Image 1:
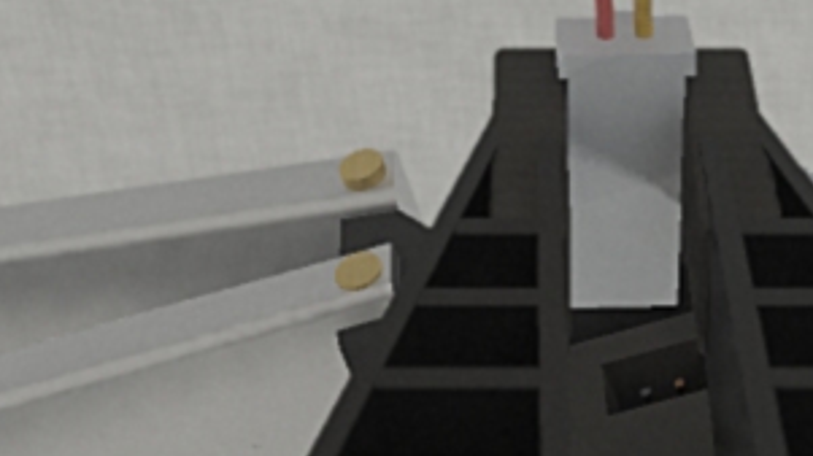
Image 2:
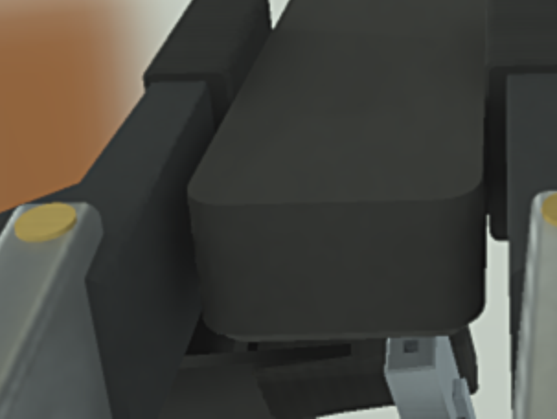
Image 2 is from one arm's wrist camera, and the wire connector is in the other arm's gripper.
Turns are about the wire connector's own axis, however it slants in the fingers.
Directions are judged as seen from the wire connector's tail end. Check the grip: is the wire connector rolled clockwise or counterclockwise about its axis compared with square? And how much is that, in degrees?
Counterclockwise, 2°
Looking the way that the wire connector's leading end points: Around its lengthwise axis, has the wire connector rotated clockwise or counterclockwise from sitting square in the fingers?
Counterclockwise
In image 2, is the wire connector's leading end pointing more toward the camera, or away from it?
Toward
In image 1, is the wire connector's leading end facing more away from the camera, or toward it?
Away
